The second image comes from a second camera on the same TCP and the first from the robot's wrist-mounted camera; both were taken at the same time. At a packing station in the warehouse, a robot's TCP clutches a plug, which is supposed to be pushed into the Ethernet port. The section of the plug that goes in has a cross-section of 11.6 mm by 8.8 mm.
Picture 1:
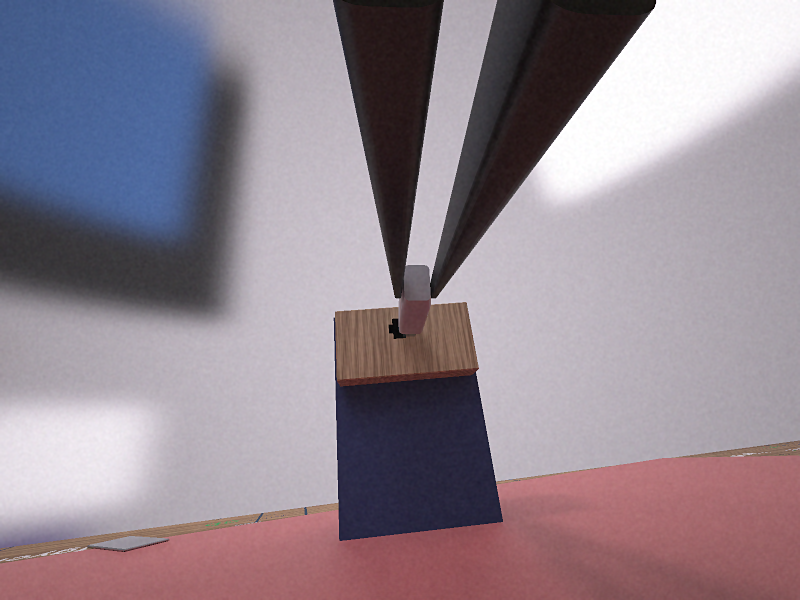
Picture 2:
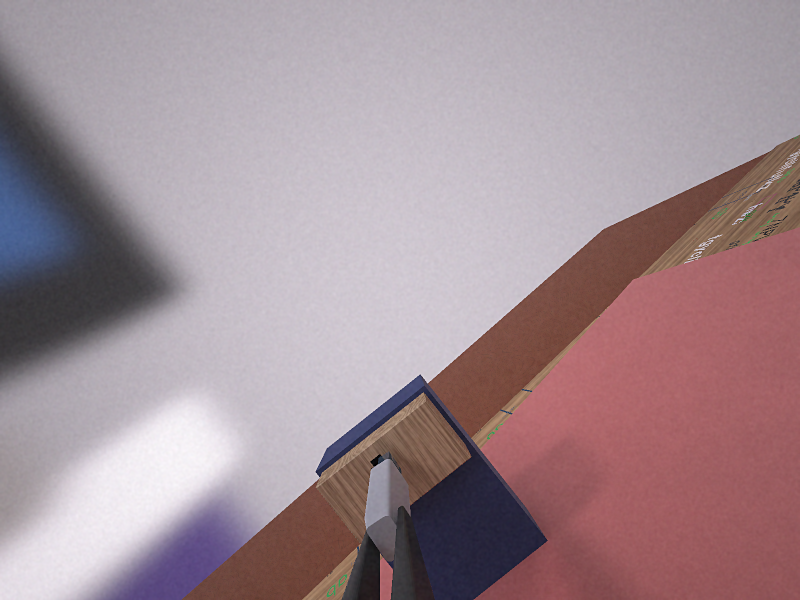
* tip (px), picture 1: (408, 326)
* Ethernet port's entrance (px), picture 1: (398, 328)
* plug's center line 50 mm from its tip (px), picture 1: (415, 289)
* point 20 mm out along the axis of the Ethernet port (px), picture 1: (400, 315)
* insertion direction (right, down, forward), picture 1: [-0.04, 0.39, 0.92]
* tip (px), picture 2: (389, 463)
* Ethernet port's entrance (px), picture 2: (381, 466)
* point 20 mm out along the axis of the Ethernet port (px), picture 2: (380, 485)
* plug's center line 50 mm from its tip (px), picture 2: (388, 526)
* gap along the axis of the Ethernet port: 0.0030 m
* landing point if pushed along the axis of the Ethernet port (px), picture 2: (389, 460)
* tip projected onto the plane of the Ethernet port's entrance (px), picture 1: (408, 328)

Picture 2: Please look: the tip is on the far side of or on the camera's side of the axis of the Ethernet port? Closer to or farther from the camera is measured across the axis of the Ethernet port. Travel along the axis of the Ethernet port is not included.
camera's side

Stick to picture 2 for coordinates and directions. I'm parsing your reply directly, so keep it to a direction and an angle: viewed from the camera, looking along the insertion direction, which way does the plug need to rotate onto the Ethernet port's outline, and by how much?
counterclockwise 5°

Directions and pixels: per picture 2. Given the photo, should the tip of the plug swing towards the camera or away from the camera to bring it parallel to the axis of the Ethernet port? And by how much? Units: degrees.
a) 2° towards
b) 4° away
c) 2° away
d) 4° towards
c

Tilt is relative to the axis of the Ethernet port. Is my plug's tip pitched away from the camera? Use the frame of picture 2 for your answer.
No.

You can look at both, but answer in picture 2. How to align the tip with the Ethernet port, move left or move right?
left

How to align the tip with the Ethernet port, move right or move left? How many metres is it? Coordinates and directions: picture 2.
left, 0.0041 m

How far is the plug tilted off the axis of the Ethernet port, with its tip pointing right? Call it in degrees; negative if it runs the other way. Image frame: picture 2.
0

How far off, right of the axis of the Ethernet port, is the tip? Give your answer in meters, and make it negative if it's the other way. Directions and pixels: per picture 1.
+0.0052

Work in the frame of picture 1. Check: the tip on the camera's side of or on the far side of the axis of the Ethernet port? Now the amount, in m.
far side, 0.0010 m

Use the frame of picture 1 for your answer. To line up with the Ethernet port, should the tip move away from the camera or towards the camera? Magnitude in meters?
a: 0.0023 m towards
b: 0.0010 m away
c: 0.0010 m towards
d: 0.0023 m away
c
